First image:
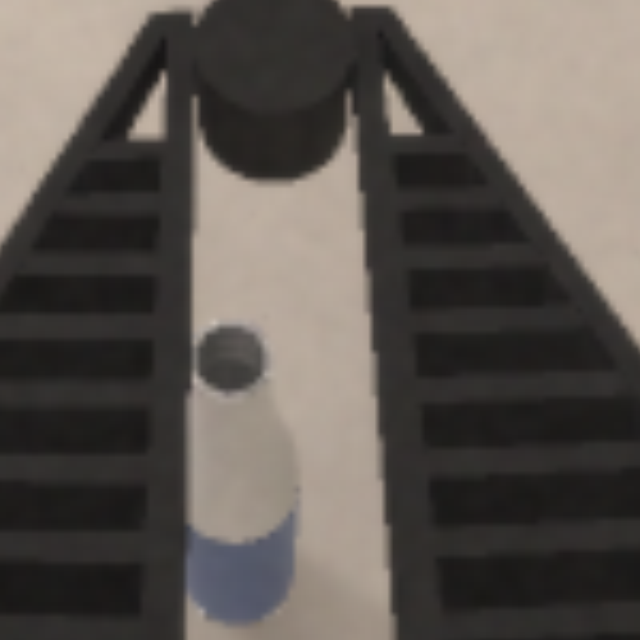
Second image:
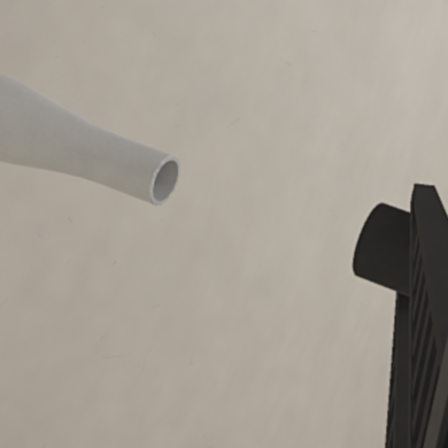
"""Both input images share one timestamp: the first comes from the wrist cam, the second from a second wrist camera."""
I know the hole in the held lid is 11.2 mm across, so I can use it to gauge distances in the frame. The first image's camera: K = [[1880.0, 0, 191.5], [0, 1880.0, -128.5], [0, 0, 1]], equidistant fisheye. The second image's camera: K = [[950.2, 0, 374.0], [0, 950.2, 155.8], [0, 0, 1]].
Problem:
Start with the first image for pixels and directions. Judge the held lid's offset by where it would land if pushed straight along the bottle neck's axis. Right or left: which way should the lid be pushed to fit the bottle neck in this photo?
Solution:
It should be pushed to the left.
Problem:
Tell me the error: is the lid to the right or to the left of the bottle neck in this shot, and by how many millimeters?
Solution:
To the right, 5 millimeters
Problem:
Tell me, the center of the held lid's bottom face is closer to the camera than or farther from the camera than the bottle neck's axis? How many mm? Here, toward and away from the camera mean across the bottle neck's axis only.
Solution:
Farther, 12 mm
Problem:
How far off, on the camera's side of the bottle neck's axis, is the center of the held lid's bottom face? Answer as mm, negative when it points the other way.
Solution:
-12
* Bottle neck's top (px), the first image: (230,358)
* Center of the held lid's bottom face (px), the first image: (273,117)
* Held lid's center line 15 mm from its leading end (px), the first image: (274,44)
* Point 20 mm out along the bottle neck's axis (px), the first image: (227,294)
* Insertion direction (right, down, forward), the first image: [0.03, 0.58, 0.81]
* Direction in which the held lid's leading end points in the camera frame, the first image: [0.03, 0.58, 0.81]
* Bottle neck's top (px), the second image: (165,180)
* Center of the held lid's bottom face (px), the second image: (368,238)
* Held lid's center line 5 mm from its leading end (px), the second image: (391,247)
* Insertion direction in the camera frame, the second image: [-0.91, -0.31, 0.29]
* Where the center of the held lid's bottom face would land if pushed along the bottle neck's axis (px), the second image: (197,175)
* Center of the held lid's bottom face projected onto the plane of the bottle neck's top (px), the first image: (271,269)
